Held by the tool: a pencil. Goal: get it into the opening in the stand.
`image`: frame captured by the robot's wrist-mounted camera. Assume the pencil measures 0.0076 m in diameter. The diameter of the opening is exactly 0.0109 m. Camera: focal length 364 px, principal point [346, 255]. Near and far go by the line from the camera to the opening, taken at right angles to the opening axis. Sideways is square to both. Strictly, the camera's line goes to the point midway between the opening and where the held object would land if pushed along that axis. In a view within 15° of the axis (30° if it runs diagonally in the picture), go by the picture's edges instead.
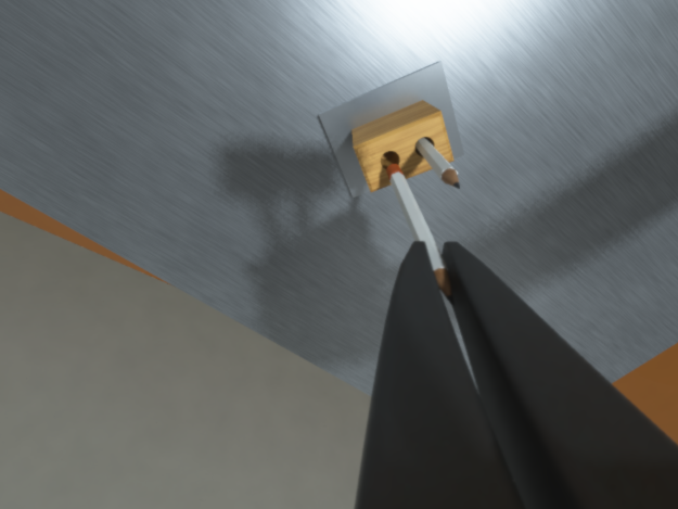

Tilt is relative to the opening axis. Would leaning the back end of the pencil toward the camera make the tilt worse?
No
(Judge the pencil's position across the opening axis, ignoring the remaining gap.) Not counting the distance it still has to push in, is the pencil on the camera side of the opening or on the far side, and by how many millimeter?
On the far side, 2.5 mm.
